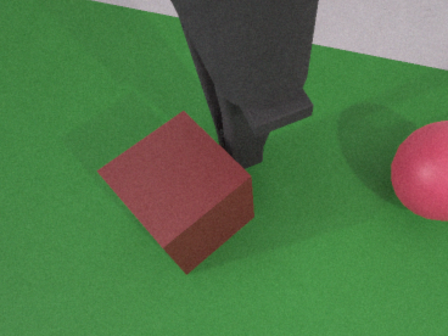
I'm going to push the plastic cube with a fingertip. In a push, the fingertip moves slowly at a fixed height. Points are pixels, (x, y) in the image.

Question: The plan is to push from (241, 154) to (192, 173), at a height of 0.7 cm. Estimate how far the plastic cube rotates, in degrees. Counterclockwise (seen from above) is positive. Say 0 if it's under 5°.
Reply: 10
